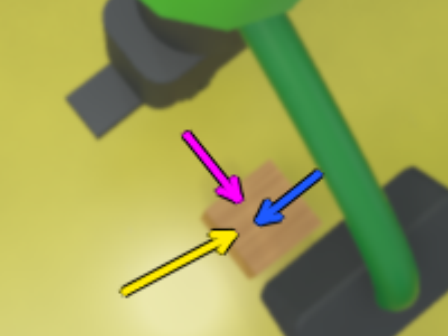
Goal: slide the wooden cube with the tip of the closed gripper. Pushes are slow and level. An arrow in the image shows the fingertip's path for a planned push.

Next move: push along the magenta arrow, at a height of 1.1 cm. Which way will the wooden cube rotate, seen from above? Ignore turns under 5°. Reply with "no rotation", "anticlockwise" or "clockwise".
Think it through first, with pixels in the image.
The push goes from (186, 135) to (238, 198).
In the image, it goes mostly down.
The center of mass is at (259, 221).
The push's line passes through the center of mass.
Pushing down, through the center of mass, slides it with almost no turn.
Answer: no rotation
